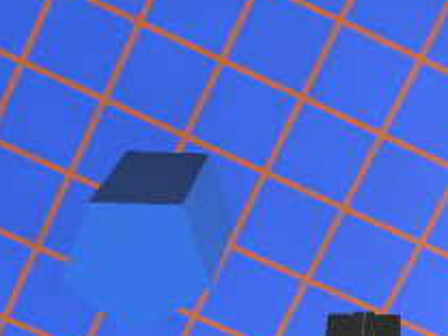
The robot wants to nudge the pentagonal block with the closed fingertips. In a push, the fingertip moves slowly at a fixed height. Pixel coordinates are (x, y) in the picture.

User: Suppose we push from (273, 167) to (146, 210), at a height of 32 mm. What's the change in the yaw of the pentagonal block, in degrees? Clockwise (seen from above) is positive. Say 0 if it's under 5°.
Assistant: -25
